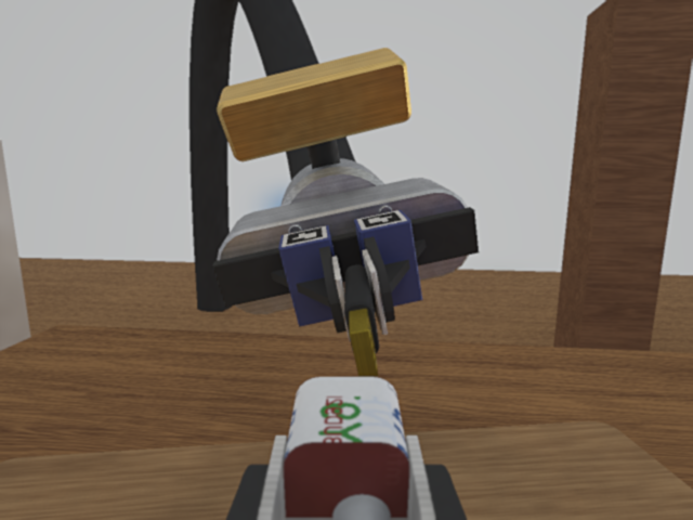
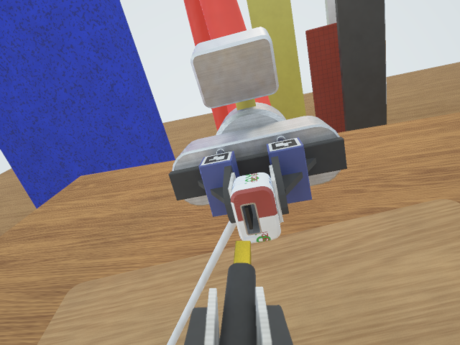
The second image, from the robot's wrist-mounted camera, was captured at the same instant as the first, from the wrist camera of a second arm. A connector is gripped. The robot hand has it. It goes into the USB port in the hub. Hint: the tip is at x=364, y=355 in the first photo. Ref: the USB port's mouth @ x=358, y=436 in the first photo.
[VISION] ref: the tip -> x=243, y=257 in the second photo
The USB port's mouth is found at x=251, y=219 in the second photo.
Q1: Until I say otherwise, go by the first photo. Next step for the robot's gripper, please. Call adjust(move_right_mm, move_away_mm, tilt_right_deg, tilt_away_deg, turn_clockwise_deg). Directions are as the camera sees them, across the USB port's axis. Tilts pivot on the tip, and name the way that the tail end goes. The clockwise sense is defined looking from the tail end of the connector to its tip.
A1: adjust(-2.0, 1.2, 0, 0, -11)
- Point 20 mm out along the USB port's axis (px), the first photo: x=356, y=372
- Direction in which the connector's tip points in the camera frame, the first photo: [0.00, 0.30, -0.96]
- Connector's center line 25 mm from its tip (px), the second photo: x=240, y=327
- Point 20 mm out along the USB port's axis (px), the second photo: x=250, y=250
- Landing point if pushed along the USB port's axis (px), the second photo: x=245, y=217
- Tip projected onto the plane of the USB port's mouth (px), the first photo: x=369, y=430
